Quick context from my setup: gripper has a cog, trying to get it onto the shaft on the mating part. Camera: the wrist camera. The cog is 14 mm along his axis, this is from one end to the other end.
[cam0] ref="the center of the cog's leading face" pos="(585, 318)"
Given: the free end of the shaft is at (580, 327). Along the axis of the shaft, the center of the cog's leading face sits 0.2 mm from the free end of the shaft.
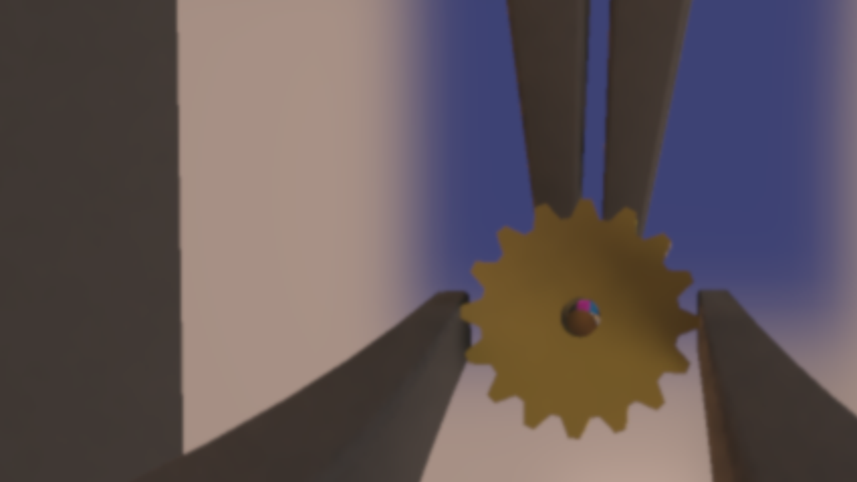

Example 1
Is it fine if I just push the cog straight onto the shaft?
No. Move the cog 0.8 mm left and 1.3 mm down in the image. Then push it straight on.
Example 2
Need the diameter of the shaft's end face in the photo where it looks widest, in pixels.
35 px
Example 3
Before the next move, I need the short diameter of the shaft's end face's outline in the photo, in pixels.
35 px
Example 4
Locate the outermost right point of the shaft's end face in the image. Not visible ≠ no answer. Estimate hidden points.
(597, 327)
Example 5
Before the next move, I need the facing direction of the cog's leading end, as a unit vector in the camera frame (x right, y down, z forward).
[0.01, 0.12, 0.99]
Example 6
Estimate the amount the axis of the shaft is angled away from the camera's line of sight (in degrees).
3°
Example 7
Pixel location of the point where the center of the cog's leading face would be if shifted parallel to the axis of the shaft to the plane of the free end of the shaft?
(585, 318)
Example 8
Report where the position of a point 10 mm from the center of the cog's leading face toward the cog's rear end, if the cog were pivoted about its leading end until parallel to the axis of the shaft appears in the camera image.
(581, 317)
